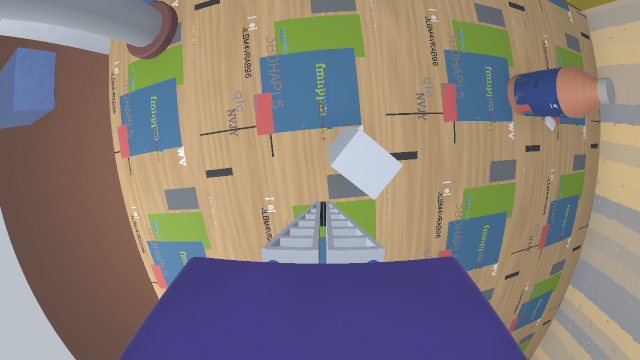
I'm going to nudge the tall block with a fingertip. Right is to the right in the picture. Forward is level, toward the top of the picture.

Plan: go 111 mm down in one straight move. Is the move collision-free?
No
